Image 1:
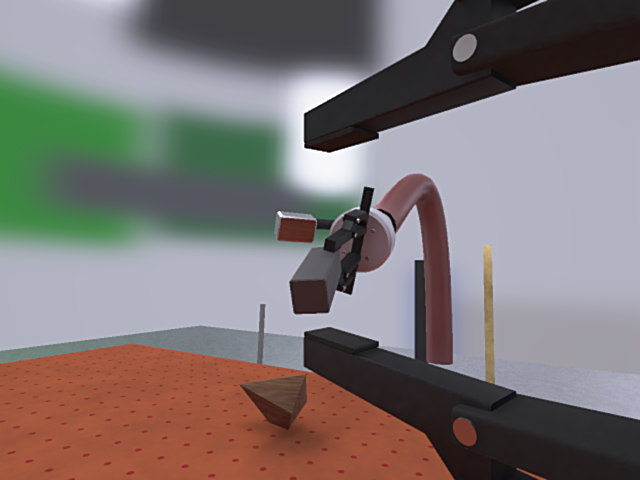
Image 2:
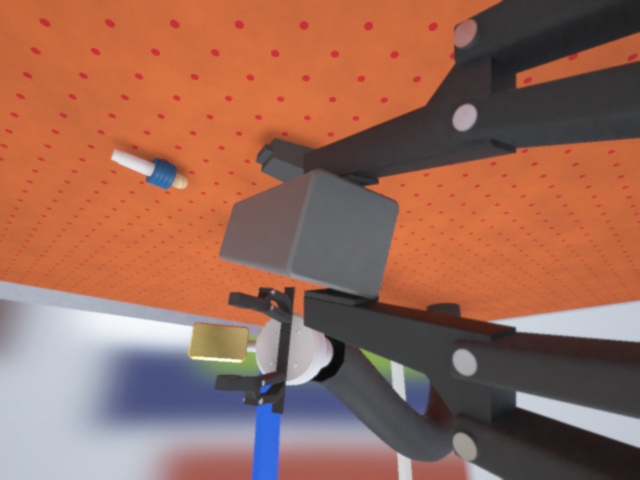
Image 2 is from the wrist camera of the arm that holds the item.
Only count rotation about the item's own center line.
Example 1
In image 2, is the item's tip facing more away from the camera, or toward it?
Away
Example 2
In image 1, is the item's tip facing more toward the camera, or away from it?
Toward
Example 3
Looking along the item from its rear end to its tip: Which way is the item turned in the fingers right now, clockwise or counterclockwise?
Clockwise
